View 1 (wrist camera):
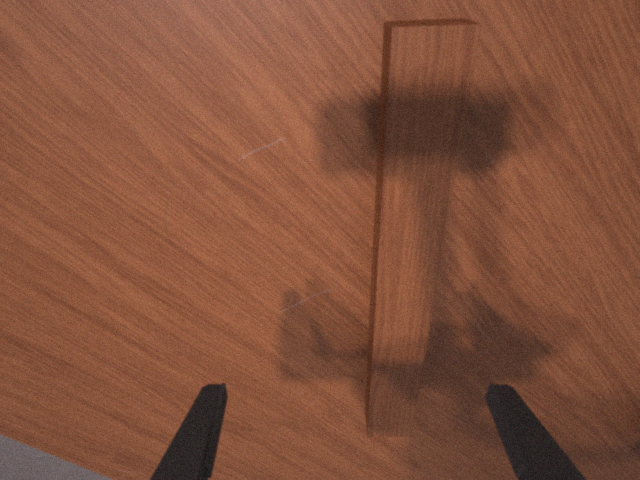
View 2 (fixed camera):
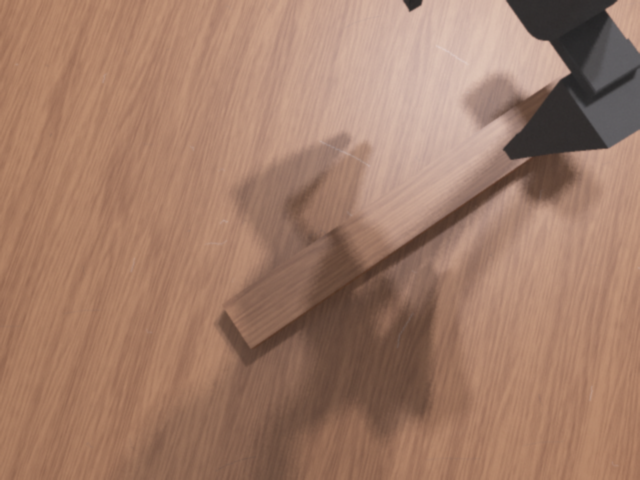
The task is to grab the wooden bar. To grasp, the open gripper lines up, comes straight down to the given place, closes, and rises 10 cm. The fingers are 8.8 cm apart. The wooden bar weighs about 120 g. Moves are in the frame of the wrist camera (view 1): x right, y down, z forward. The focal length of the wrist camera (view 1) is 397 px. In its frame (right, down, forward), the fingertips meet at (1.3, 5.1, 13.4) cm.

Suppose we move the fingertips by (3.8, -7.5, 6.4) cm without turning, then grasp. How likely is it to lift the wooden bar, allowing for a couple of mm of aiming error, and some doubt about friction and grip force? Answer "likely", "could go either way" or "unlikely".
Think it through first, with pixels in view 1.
Open fingertips: (333, 191) and (508, 192)
Their height above the table: 0.9 cm
Way in: clear.
The fingers overlap it by 1.2 cm from their tips.
Width at the pads: 3.2 cm
Once gripped, the pads press on it head-on.
Weight: about 120 g
Center of mass: (401, 290), 6.3 cm horizontally from the middle of where it's gripped
The pads can hold that.
Answer: likely
